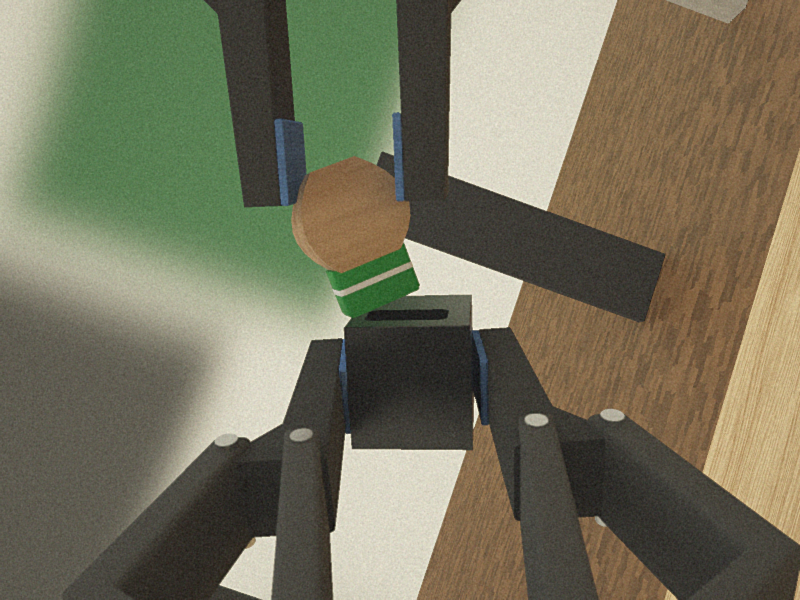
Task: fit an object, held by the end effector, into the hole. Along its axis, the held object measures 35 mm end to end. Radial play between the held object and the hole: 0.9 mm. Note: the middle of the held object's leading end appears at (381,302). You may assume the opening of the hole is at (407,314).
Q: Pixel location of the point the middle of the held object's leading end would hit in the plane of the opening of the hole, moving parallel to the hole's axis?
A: (382,321)
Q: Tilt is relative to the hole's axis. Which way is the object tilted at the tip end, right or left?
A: Right
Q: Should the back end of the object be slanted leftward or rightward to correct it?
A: It should be slanted rightward.
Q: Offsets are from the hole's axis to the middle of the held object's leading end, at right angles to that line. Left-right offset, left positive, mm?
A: 6 mm
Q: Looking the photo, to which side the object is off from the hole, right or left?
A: Left
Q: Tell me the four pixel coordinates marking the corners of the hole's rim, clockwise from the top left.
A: (370,310), (449,308), (447,319), (363,321)
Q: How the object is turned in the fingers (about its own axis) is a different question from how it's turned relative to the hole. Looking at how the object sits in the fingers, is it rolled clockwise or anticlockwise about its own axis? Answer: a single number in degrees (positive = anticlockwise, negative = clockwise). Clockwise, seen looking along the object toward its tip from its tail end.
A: 25.4
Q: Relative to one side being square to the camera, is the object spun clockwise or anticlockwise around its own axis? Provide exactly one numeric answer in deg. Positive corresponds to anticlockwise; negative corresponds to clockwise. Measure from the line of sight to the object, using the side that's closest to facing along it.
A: 13.1
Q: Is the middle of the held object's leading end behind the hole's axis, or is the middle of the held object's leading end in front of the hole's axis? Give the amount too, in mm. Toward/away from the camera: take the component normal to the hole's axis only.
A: 6 mm in front
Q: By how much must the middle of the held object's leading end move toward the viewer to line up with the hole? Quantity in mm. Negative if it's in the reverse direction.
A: -6
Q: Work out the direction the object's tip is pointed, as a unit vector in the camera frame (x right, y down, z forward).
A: [0.35, 0.92, 0.19]
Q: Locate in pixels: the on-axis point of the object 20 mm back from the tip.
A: (352,226)
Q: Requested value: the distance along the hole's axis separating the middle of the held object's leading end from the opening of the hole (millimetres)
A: 5
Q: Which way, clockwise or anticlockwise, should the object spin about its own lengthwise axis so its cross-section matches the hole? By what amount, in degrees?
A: 25.3 deg clockwise
